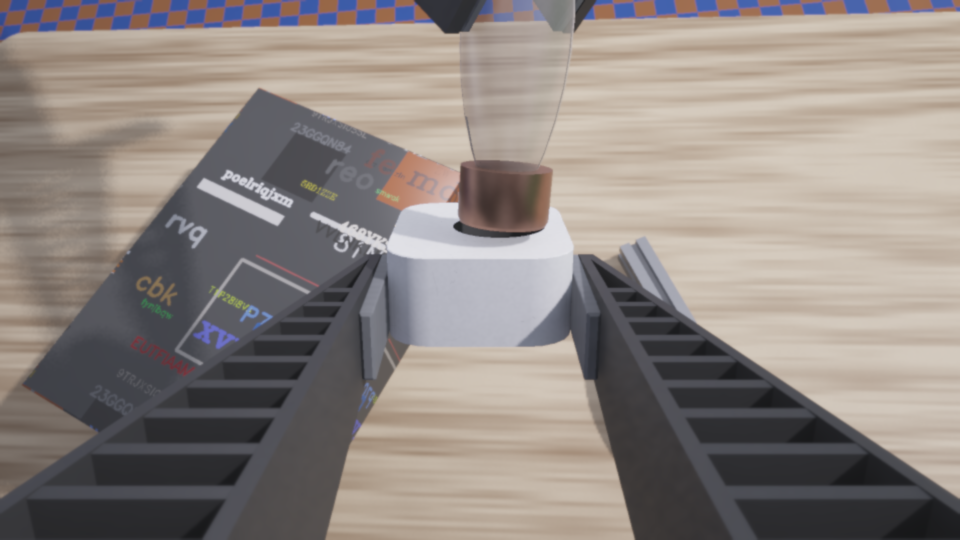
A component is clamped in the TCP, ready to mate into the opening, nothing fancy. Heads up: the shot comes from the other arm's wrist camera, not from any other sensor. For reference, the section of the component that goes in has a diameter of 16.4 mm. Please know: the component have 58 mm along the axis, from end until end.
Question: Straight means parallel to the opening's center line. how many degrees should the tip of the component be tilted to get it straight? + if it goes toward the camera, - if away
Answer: -2°

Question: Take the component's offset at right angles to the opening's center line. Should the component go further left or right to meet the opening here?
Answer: left

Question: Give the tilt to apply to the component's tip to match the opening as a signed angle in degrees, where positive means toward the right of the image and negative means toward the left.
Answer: +4°

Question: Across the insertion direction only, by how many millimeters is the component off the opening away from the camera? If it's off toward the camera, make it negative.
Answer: -9.6 mm
